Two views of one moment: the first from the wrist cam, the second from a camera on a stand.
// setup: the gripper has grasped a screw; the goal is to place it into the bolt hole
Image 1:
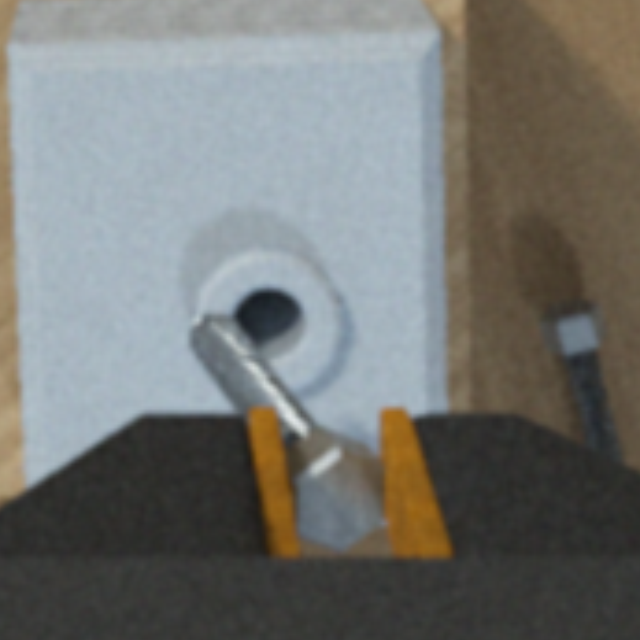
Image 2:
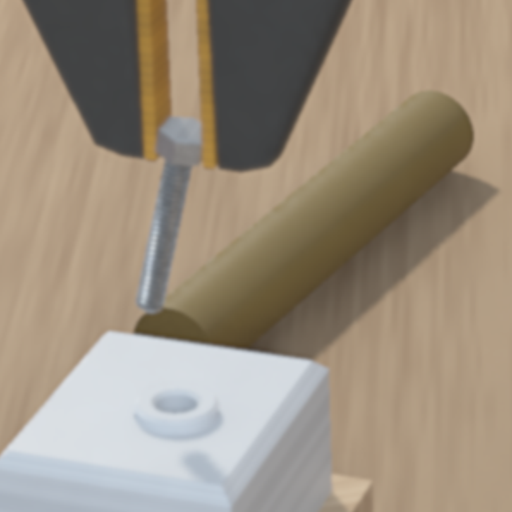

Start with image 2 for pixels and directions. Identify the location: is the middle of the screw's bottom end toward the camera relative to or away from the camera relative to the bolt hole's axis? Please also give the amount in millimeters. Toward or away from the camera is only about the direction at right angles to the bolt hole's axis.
away, 3.8 mm

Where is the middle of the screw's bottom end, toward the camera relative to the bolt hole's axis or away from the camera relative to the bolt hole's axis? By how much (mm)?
away, 3.8 mm

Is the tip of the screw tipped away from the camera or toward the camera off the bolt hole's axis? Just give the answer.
away

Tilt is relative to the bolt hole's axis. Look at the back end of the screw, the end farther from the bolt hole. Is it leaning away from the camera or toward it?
Toward it
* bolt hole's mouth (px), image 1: (269, 325)
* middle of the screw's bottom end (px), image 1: (212, 336)
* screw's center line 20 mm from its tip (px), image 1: (329, 487)
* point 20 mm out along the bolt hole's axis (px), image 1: (290, 451)
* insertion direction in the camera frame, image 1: [0.00, -0.13, 0.99]
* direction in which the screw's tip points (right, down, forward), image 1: [-0.25, -0.17, 0.95]
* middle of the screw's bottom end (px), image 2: (149, 304)
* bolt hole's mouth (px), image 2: (176, 401)
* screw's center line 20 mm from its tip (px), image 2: (182, 142)
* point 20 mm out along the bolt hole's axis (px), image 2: (168, 225)
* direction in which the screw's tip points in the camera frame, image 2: [-0.13, 0.86, 0.49]
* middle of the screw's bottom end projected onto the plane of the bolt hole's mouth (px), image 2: (152, 385)
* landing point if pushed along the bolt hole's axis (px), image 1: (207, 284)

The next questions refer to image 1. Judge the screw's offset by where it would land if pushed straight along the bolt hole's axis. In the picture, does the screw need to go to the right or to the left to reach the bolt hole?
It needs to go to the right.
